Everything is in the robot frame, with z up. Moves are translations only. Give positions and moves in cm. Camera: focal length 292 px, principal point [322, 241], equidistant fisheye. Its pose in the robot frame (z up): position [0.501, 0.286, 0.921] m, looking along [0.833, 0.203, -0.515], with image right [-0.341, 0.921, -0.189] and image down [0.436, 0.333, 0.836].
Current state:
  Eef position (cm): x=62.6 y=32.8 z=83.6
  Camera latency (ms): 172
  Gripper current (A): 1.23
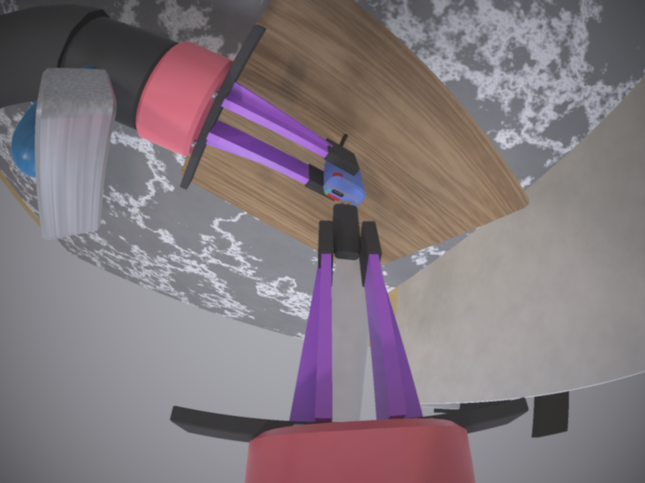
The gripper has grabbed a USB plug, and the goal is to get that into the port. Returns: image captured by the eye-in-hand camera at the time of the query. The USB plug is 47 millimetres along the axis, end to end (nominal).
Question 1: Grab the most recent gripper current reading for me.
1.23 A
